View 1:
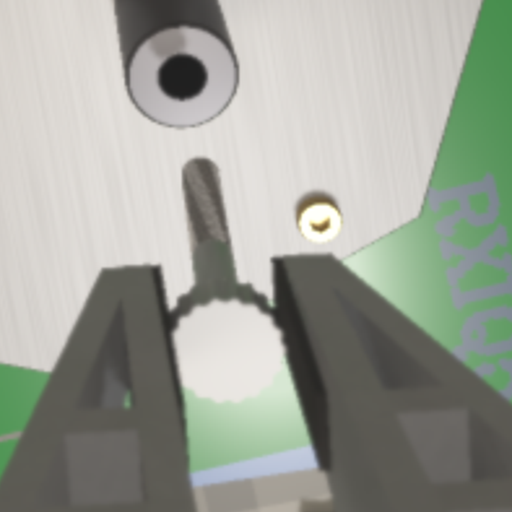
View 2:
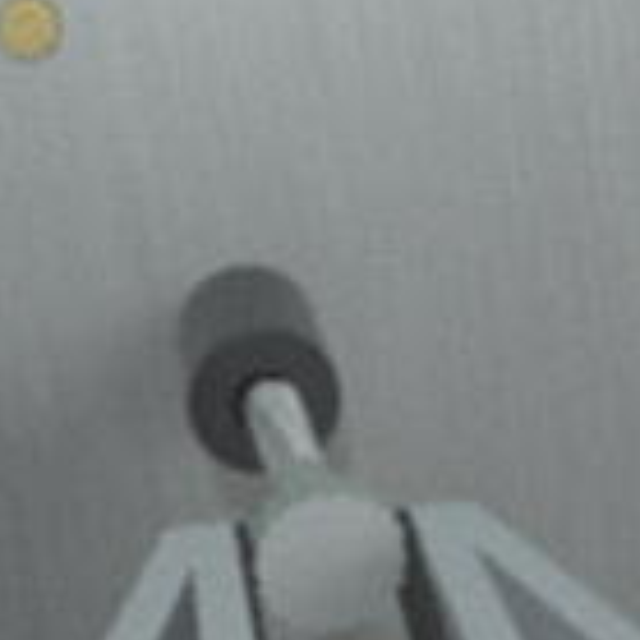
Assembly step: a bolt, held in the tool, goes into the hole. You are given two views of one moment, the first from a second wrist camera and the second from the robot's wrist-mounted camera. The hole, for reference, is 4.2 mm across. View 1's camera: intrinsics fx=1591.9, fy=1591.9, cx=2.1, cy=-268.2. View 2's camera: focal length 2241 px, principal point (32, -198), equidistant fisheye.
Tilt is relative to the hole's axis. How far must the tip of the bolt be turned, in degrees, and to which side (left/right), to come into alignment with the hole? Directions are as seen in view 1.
2 degrees, left

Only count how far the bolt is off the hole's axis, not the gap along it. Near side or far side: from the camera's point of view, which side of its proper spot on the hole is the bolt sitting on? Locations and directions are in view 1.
Far side
